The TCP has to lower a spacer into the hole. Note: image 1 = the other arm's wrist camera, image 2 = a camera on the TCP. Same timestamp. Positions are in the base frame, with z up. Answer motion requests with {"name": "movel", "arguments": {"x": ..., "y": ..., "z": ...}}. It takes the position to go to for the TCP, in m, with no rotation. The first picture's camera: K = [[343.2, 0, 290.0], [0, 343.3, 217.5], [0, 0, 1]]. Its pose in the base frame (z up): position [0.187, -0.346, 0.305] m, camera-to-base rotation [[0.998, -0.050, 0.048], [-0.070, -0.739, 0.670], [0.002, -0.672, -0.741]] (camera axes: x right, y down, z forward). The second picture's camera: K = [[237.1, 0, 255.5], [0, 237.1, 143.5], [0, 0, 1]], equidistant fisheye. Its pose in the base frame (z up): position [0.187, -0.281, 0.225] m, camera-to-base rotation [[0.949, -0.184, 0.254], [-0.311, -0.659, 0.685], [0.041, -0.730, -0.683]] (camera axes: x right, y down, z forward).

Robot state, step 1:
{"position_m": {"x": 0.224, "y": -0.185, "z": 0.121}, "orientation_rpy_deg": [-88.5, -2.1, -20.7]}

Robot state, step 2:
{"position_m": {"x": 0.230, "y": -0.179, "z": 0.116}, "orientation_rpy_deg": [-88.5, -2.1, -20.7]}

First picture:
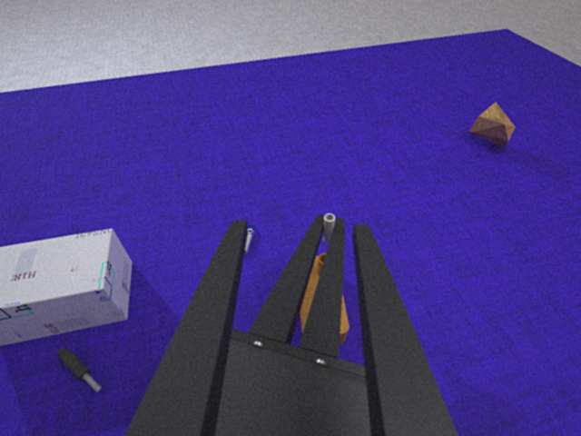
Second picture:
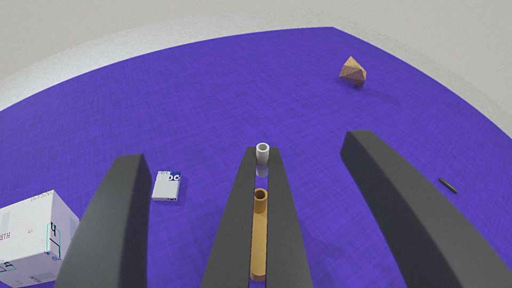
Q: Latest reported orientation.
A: [-88.5, -2.1, -20.7]

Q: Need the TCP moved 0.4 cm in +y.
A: {"name": "movel", "arguments": {"x": 0.230, "y": -0.175, "z": 0.116}}

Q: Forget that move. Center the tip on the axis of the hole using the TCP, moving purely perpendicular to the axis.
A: {"name": "movel", "arguments": {"x": 0.229, "y": -0.181, "z": 0.116}}
